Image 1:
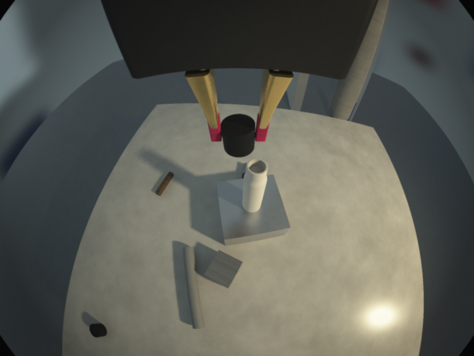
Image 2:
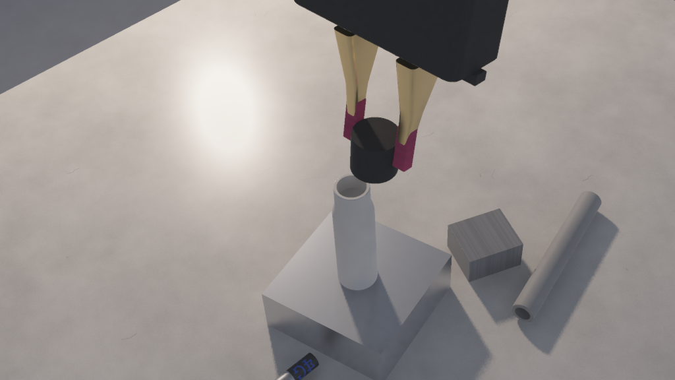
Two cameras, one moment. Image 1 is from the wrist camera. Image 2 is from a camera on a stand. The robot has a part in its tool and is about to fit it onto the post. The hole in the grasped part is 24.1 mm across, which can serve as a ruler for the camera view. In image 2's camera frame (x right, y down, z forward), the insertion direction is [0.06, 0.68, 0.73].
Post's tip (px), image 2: (351,186)
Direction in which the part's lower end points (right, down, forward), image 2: [-0.01, 0.69, 0.73]
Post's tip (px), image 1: (257,166)
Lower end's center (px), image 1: (239,145)
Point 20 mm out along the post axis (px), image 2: (350,163)

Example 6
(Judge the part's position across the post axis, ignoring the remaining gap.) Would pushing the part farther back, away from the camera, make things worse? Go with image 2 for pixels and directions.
No

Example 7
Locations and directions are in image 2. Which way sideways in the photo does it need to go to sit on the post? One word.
left

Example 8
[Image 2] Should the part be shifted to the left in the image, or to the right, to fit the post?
It should be shifted to the left.

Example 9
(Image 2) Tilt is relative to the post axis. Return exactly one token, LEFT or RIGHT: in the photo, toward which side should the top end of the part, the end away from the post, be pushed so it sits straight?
LEFT

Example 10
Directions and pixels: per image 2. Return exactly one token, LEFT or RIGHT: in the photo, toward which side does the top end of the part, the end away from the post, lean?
RIGHT
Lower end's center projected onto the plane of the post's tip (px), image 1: (238,166)
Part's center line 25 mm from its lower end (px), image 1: (237,124)
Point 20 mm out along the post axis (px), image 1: (259,152)

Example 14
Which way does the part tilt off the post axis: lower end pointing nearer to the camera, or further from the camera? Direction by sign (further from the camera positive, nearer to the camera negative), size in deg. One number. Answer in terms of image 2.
-0.2

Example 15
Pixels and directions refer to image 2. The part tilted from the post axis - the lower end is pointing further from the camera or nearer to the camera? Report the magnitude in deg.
Nearer, 0.2°
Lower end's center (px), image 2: (374,166)
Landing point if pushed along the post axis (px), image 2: (375,200)
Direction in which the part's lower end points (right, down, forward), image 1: [0.05, 0.54, 0.84]

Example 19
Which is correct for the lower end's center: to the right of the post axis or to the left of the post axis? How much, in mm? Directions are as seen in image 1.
Left, 18.9 mm

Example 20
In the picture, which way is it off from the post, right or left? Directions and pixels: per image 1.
left
